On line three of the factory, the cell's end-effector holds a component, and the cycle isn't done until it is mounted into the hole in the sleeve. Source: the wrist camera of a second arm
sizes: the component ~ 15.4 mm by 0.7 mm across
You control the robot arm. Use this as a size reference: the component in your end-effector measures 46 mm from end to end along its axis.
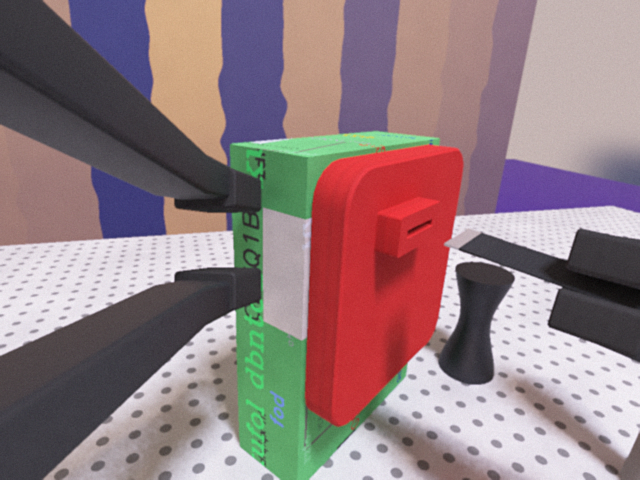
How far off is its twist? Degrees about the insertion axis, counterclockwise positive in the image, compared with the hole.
+3

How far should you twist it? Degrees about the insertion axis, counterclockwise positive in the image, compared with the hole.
-3

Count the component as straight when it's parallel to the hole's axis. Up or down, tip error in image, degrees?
Up 5°

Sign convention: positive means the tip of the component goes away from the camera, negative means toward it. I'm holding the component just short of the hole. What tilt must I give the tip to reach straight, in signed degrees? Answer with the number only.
-2

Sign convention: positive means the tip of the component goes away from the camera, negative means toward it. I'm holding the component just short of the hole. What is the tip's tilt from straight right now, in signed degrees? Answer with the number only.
2

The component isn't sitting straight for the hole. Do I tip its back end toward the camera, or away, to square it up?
Away

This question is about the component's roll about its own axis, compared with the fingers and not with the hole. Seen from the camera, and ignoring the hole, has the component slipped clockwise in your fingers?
No
